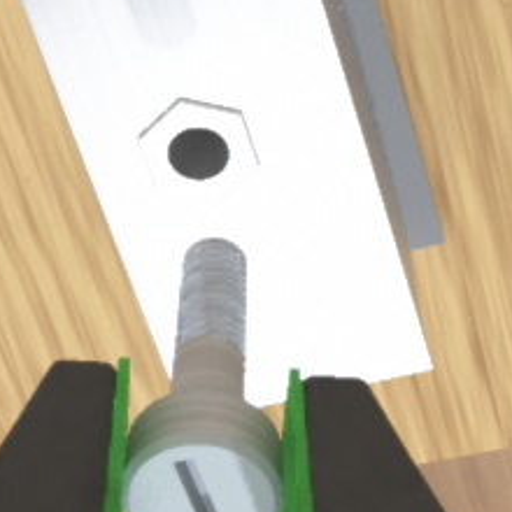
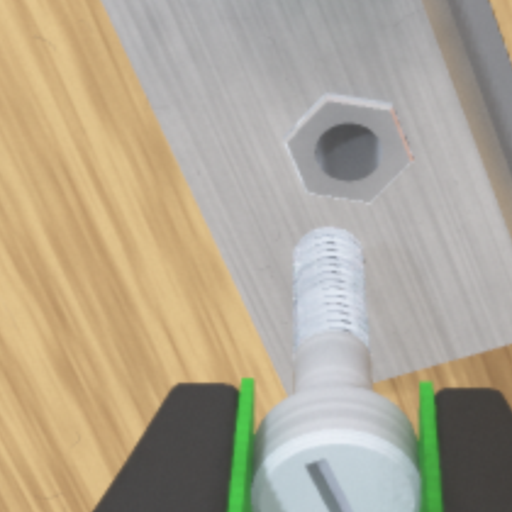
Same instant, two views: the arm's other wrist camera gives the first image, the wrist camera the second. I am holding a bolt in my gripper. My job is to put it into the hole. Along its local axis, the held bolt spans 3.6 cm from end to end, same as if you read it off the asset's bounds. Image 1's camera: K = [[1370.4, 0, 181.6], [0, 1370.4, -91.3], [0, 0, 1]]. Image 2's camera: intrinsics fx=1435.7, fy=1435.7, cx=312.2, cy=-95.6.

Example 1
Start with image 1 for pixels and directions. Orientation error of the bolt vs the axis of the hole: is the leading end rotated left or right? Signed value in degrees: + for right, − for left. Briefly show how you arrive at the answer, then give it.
Leading end at (215, 262)
30 mm back along its center line: (204, 454)
If it were straight, that would be at (211, 454)
The difference has a component of 6.9 px left
At about 10.35 px/mm, that's 6.9 / 10.35 = 0.7 mm
Its rear end leans asin(0.7 / 30) = 1° that way, so its leading end points right
So: 1
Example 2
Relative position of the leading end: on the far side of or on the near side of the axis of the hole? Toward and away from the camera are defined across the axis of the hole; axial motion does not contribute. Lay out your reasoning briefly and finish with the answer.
Image 1: leading end at (215, 262), hole at (198, 154)
Image 2: leading end at (328, 254), hole at (348, 152)
Let g be the gap along the axis, d the offset away from image 1's camera, and s the offset to the right in image 1
s ≈ 2.5 mm
In image 1 it looks 12.4 mm out along the axis: 0.54 g + 0.84 d - 0.01 s = 12.4
In image 2 it looks 11.1 mm out along the axis: 0.53 g - 0.85 d = 11.1
Solving: g = 22.0 mm, d = 0.7 mm
So: Far side
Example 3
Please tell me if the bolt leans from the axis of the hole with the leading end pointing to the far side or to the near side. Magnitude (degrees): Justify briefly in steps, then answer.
Leading end at (215, 262)
30 mm back along its center line: (204, 454)
If it were straight, that would be at (211, 454)
The difference has a component of 0.3 px to the near side
At about 7.99 px/mm, that's 0.3 / 7.99 = 0.0 mm
Its rear end leans asin(0.0 / 30) = 0° that way
So: 0 degrees
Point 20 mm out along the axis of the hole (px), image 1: (194, 246)
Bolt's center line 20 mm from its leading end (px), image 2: (332, 379)
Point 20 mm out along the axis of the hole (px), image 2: (351, 249)
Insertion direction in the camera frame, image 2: [0.01, -0.38, 0.92]
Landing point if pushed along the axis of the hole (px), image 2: (328, 148)
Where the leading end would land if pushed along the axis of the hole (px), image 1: (217, 159)
